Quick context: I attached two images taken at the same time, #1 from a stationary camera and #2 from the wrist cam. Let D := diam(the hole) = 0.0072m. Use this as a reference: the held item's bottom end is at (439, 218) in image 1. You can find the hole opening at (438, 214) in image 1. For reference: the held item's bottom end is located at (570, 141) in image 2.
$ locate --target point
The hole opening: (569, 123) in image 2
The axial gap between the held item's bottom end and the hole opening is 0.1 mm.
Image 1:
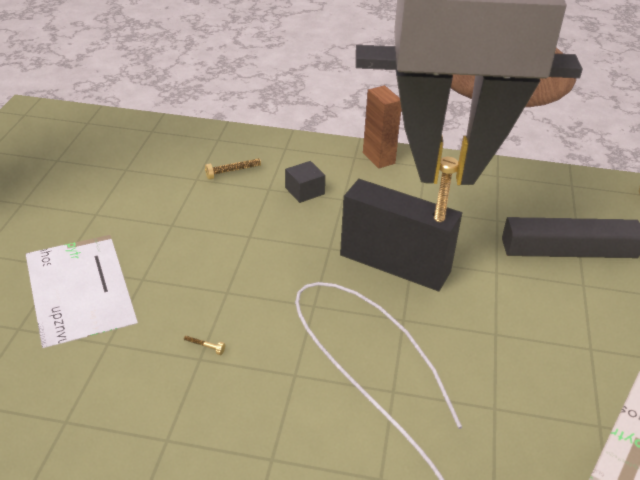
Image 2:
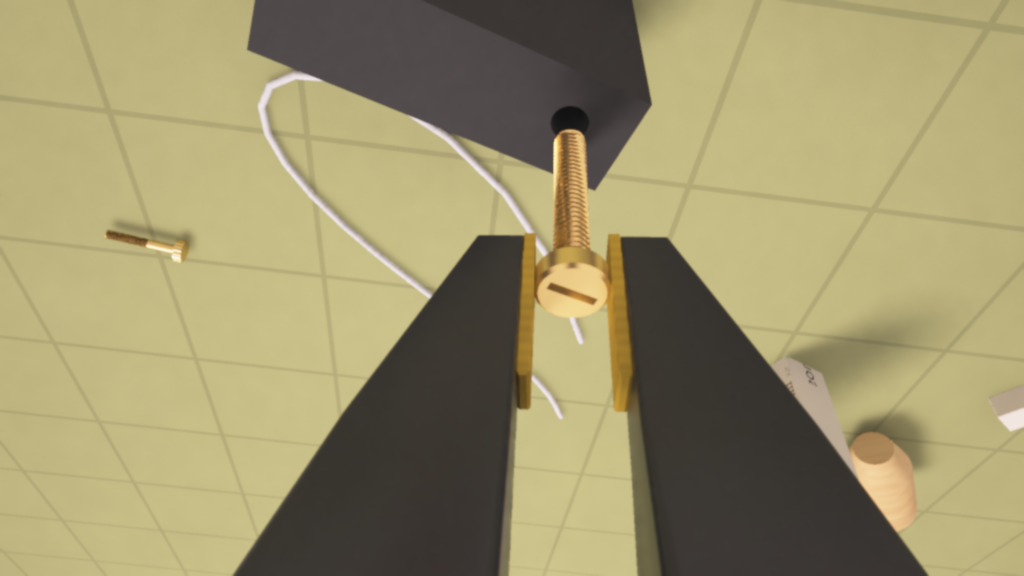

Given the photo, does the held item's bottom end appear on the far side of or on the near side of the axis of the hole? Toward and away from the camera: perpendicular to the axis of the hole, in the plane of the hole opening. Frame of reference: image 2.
Far side
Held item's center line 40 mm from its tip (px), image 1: (448, 163)
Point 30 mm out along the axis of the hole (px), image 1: (445, 173)
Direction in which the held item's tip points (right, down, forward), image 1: [-0.03, 0.76, 0.65]
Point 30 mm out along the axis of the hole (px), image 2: (571, 225)
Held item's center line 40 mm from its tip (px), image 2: (572, 289)
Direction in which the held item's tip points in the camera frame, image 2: [0.05, -0.70, 0.71]
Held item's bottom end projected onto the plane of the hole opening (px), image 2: (570, 141)
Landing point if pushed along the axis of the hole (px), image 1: (439, 219)
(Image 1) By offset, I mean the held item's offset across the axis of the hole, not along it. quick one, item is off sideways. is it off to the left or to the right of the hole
to the right
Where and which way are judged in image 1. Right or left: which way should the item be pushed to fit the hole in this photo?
It should be pushed to the left.
